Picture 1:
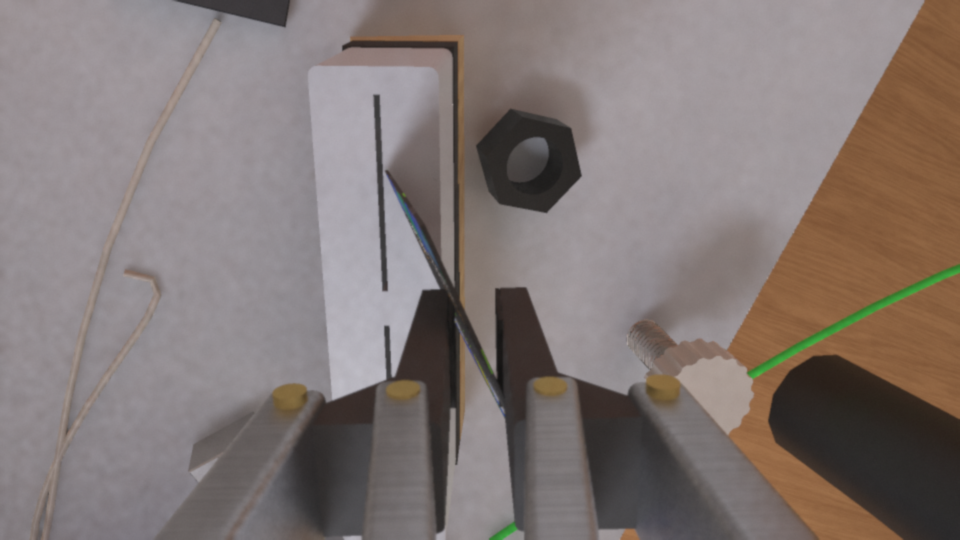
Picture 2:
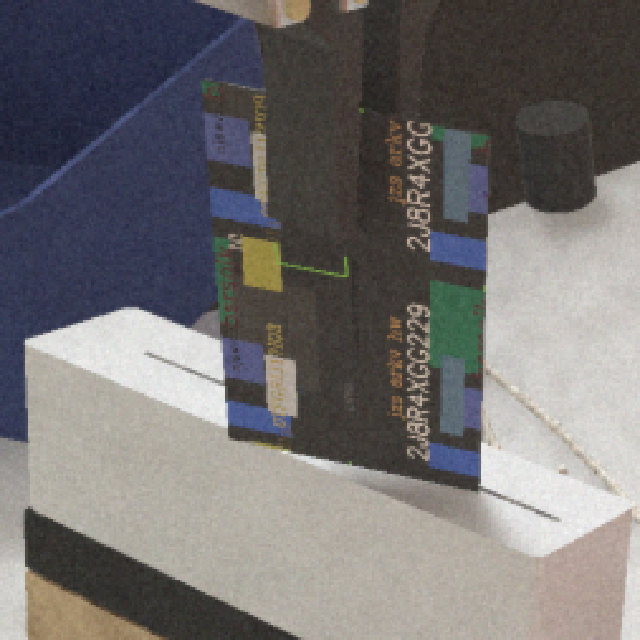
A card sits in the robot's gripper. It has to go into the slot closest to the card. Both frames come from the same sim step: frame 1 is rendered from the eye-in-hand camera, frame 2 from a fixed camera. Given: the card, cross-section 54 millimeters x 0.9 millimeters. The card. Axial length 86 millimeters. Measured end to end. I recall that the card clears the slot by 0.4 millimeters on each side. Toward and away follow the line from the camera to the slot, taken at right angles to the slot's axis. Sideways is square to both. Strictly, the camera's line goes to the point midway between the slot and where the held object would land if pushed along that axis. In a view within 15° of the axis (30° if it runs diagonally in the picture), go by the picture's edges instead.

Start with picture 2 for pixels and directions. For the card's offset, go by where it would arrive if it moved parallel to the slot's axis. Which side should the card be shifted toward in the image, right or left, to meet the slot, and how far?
Right, 21 mm

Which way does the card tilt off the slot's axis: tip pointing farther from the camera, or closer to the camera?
Farther

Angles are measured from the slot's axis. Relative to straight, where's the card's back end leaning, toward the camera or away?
It's leaning toward the camera.

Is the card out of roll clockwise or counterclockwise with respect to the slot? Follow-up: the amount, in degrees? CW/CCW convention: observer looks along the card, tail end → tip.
23° counterclockwise

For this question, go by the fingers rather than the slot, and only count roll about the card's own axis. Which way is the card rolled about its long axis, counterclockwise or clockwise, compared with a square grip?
Counterclockwise

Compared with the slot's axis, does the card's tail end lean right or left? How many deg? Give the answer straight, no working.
2° left

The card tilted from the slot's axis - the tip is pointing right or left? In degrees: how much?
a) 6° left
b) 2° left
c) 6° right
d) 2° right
d
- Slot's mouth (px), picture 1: [381, 197]
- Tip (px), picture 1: [427, 259]
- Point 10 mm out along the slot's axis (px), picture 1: [374, 209]
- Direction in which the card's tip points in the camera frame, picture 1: [-0.18, -0.22, 0.96]
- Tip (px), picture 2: [353, 464]
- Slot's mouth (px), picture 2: [455, 478]
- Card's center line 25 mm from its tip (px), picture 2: [351, 370]
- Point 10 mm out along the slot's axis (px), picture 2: [457, 434]
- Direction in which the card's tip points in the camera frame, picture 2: [-0.09, 0.77, 0.63]
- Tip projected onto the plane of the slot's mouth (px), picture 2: [353, 471]
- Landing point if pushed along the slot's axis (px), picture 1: [428, 257]
